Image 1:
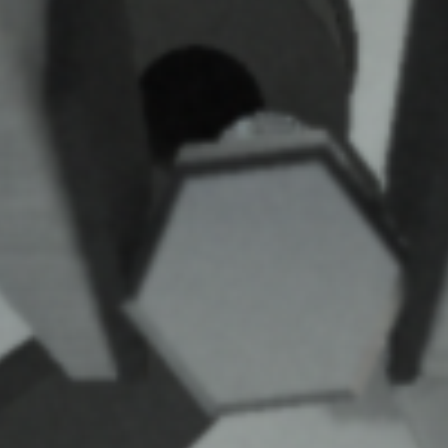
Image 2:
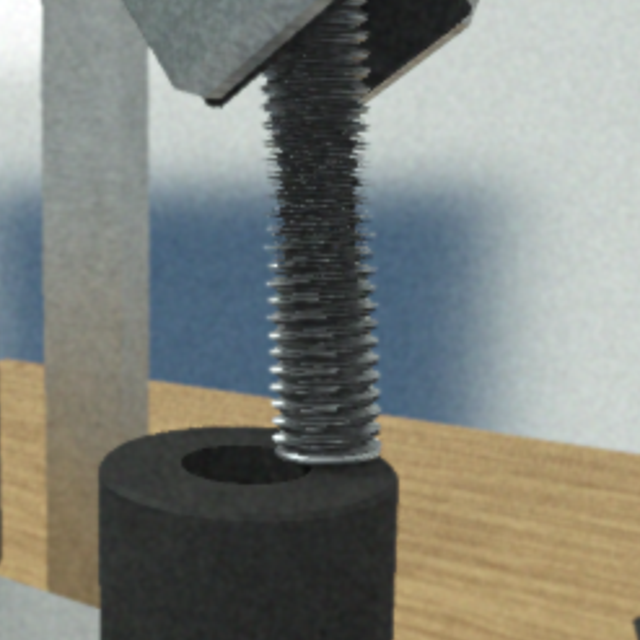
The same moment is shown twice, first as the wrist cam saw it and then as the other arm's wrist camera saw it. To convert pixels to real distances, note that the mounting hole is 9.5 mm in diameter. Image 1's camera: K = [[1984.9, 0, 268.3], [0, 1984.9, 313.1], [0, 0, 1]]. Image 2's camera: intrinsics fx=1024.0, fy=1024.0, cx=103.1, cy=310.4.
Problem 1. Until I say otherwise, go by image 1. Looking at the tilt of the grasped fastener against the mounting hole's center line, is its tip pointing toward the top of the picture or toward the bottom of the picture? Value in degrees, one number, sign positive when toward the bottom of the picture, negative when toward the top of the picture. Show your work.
Tip at (268, 168)
30 mm back along its center line: (268, 234)
If it were straight, that would be at (264, 275)
The difference has a component of 40.6 px toward the top of the picture
At about 17.63 px/mm, that's 40.6 / 17.63 = 2.3 mm
Its rear end leans asin(2.3 / 30) = 4° that way, so its tip points toward the bottom of the picture
Answer: 4
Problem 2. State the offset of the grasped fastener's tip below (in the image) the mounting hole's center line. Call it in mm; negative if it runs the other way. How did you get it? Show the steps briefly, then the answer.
Tip at (268, 168), mounting hole at (196, 113)
Gap along the axis ≈ 0.4 mm
Pushed straight in, it lands at (268, 167)
Its miss has a component of 53.1 px toward the bottom of the picture
Scale that way ≈ 14.15 px/mm
Offset = 53.1 / 14.15 = 3.8 mm
Answer: 3.8
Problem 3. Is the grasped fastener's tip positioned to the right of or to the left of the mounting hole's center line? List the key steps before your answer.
Tip at (268, 168), mounting hole at (196, 113)
Gap along the axis ≈ 0.4 mm
Pushed straight in, it lands at (268, 167)
Its miss has a component of 71.3 px to the right
Scale that way ≈ 14.34 px/mm
Offset = 71.3 / 14.34 = 5.0 mm
Answer: Right
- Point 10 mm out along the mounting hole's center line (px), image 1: (190, 140)
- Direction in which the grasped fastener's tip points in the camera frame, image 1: [0.00, -0.19, 0.98]
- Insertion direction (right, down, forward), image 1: [0.01, -0.27, 0.96]
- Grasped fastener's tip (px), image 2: (327, 454)
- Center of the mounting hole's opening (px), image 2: (245, 463)
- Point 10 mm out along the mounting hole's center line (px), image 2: (247, 329)
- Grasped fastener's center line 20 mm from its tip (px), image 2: (317, 182)
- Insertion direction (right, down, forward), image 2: [0.01, 0.99, 0.15]
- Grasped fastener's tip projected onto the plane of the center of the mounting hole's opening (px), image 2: (327, 459)
